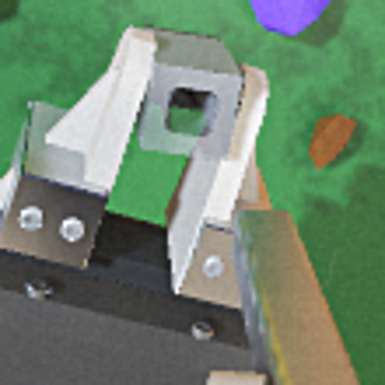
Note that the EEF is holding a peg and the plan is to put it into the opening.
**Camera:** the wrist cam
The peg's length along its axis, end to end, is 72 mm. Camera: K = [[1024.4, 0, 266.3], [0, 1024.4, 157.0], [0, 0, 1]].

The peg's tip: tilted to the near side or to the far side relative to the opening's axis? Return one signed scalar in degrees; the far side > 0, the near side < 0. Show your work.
If it were straight, the peg would be seen about 25° from end-on
It's seen about 21° from end-on
Its back end leans 25 - 21 = 4° to the near side, so its tip points to the far side
So: 4

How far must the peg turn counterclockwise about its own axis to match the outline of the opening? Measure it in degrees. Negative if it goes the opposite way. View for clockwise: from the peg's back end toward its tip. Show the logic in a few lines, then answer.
Across its tip, its midline runs from x=232, y=237 to x=291, y=238
Matched to the opening, that would run from x=232, y=233 to x=290, y=242
So it's rolled about 8° counterclockwise
So: -8

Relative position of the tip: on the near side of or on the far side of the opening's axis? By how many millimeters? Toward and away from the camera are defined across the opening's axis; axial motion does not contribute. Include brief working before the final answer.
Tip at x=261, y=238, opening at x=192, y=113
Gap along the axis ≈ 58.3 mm
Pushed straight in, it lands at x=210, y=115
Its miss has a component of 9.0 px to the far side
Scale that way ≈ 5.08 px/mm
Offset = 9.0 / 5.08 = 1.8 mm
So: far side, 1.8 mm

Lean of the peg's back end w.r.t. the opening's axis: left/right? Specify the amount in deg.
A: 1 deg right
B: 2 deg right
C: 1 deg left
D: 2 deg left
D
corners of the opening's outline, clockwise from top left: x=172, y=87, x=219, y=94, x=211, y=138, x=164, y=132
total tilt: 5 deg
